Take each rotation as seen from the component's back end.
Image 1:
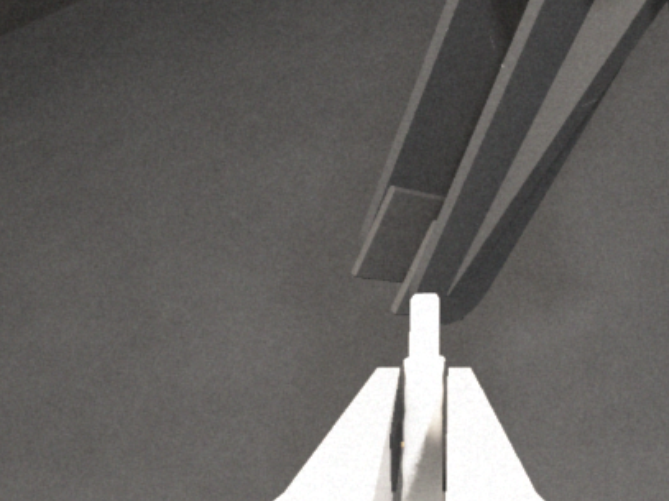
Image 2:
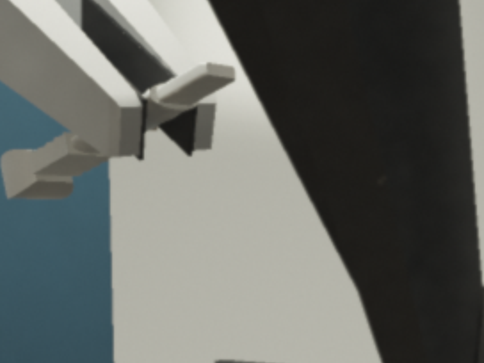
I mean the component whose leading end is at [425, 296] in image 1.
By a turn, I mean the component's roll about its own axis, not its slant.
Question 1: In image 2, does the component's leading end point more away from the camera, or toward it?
toward
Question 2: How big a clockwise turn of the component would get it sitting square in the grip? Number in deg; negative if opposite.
8
